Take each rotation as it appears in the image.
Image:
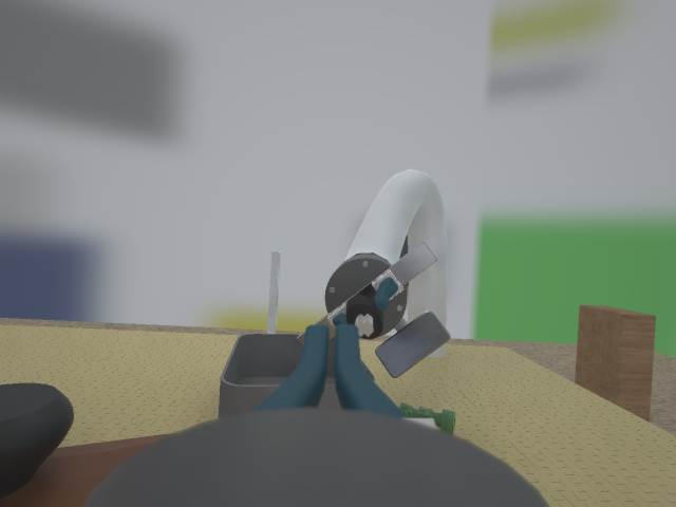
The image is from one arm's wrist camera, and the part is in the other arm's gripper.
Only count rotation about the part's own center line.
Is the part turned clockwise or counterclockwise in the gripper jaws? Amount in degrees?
Counterclockwise, 10 degrees
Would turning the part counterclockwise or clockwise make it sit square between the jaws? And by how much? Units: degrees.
Clockwise, 10 degrees
